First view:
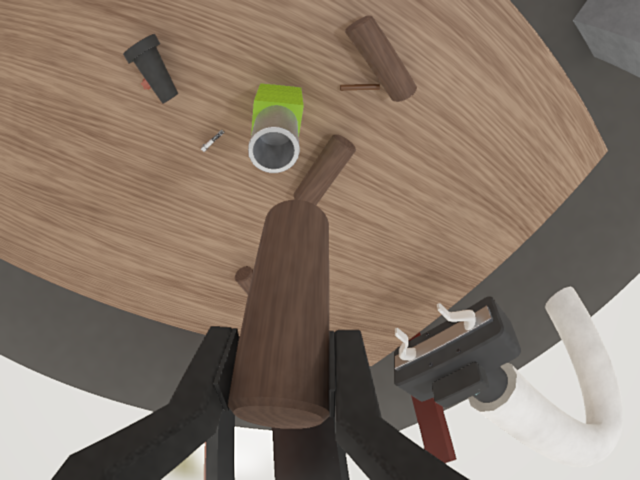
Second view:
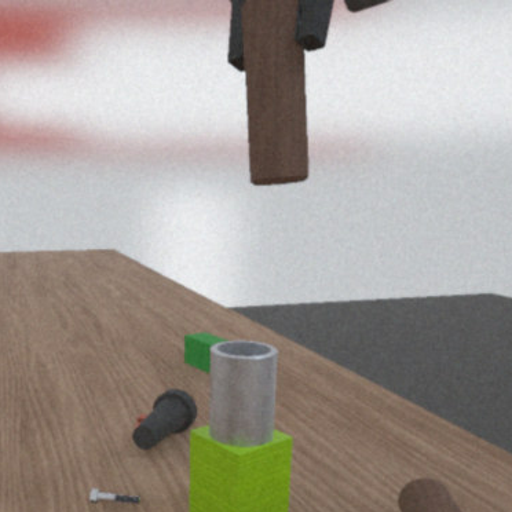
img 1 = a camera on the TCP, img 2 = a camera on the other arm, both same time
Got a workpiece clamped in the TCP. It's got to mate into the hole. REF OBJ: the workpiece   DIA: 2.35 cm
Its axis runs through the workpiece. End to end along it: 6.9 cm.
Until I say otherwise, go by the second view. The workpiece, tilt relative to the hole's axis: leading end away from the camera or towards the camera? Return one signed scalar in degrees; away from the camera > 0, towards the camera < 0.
-4

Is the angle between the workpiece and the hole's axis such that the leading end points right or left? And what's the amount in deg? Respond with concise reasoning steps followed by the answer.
Leading end at (279, 183)
50 mm back along its center line: (274, 52)
If it were straight, that would be at (285, 49)
The difference has a component of 11.3 px left
At about 2.63 px/mm, that's 11.3 / 2.63 = 4.3 mm
Its tail end leans asin(4.3 / 50) = 5° that way, so its leading end points right
So: right, 5 degrees
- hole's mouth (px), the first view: (273, 151)
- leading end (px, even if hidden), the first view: (297, 223)
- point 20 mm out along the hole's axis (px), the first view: (272, 168)
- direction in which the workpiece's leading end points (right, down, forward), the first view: [0.00, -0.67, 0.74]
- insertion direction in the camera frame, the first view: [-0.11, -0.67, 0.73]
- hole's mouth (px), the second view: (243, 348)
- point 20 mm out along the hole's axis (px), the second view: (245, 304)
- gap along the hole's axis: 70.6 mm
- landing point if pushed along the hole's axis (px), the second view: (271, 351)
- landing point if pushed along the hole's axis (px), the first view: (293, 142)

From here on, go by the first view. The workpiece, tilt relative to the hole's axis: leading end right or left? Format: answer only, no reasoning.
right

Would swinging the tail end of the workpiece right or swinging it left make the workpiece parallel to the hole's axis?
right
